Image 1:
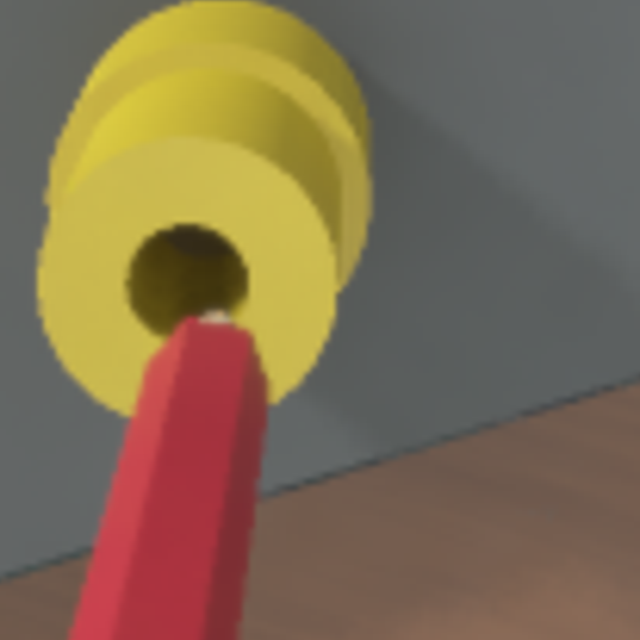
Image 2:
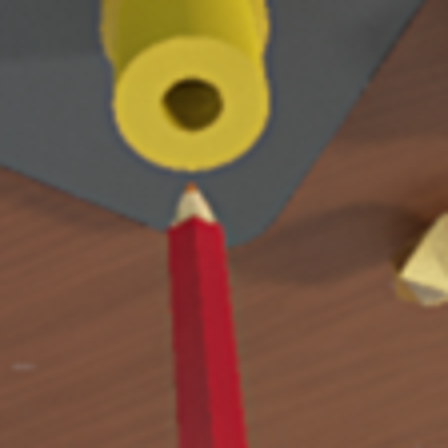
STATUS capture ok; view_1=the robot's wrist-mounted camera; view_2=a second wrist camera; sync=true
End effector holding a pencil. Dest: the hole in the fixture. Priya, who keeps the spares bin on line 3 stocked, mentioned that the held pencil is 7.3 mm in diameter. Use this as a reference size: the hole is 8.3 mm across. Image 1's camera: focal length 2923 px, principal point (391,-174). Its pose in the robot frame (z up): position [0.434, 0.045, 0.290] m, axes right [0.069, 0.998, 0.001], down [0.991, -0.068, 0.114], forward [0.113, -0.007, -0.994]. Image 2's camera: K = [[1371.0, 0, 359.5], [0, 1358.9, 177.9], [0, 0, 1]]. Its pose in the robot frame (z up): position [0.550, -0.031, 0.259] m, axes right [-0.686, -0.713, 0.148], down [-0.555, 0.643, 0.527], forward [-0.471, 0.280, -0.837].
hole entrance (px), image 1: (187,284)
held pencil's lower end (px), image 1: (220,317)
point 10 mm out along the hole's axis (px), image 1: (176,326)
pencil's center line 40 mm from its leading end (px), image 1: (173,551)
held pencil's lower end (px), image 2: (190,186)
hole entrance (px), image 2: (192,105)
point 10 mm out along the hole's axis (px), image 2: (195,143)
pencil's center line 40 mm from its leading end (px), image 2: (208,399)
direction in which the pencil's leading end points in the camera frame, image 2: [-0.15, -0.53, 0.84]
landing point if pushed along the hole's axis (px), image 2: (185,128)
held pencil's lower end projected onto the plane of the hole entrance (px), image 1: (233,256)
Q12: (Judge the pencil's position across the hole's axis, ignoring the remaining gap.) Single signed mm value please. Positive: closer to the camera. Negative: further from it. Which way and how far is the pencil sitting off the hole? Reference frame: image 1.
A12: 2.5
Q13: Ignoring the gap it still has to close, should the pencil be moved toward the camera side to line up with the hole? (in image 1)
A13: No
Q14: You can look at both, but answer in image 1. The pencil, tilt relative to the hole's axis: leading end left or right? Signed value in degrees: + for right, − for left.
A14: 0
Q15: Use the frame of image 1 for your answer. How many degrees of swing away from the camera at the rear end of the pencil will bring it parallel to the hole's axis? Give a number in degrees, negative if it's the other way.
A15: 0
